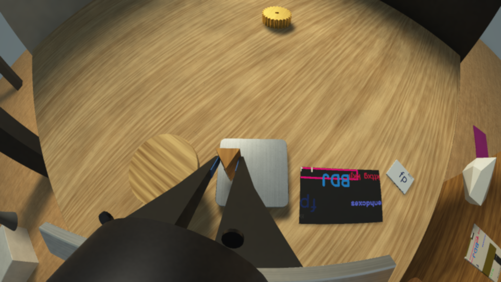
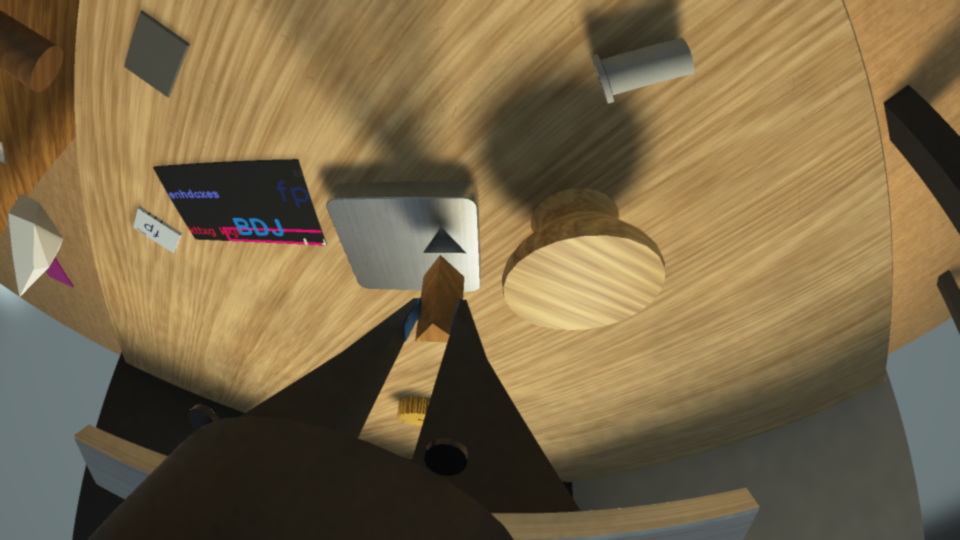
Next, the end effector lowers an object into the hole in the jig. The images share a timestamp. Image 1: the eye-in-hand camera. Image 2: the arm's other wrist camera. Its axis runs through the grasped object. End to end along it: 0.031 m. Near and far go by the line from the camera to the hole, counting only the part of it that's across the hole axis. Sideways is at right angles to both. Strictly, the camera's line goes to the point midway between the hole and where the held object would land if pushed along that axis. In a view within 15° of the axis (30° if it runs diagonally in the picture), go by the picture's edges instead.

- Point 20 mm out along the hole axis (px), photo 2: (439, 282)
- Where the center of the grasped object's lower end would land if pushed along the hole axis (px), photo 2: (445, 245)
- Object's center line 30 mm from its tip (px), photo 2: (436, 334)
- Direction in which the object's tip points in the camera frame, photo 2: [0.02, -0.81, 0.59]
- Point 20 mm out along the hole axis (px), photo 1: (231, 167)
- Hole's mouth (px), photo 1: (234, 175)
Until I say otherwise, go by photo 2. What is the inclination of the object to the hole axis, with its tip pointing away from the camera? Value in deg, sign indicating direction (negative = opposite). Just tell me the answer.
-2
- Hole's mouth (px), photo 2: (443, 244)
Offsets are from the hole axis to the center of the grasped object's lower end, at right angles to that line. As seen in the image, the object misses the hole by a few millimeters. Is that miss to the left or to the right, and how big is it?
To the right, 0.9 mm
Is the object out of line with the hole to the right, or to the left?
right
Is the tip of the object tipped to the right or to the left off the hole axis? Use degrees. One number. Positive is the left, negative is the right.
0
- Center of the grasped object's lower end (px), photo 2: (442, 269)
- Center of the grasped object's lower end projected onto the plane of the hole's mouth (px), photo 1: (233, 174)
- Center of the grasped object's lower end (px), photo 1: (231, 169)
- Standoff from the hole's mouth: 0.0131 m
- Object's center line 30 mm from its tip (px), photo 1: (227, 155)
